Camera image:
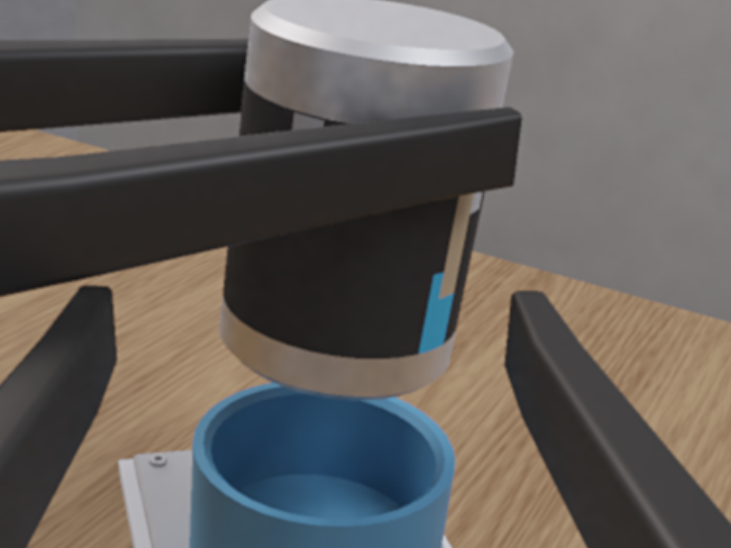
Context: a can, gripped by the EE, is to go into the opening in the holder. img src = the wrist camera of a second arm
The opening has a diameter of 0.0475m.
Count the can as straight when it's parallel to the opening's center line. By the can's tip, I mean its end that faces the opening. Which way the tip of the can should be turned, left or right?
It should be turned to the right.
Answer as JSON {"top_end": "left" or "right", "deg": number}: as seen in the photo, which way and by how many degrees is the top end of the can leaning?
{"top_end": "right", "deg": 3}
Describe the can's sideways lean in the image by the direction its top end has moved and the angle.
Right, 3°
